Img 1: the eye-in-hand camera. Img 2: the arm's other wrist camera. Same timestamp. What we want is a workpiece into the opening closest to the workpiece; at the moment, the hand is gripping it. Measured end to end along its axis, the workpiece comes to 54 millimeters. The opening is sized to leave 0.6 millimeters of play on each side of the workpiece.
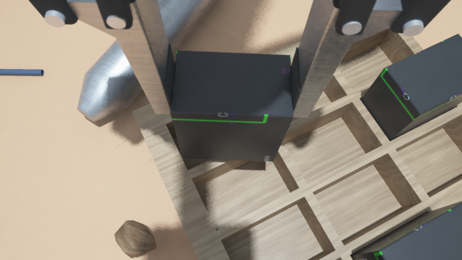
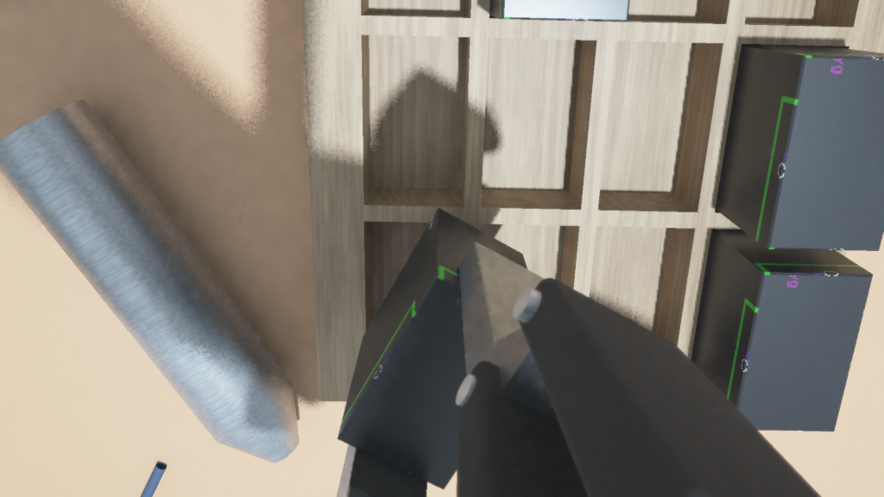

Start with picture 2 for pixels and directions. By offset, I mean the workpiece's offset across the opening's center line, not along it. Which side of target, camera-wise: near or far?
Near.
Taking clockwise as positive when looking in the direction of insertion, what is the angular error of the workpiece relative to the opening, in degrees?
28°
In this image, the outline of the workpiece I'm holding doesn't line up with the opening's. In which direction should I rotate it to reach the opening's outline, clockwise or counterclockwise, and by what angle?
Counterclockwise, 28°.
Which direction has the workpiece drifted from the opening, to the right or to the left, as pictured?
It has drifted to the right.
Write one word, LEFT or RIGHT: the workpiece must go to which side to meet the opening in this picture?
LEFT
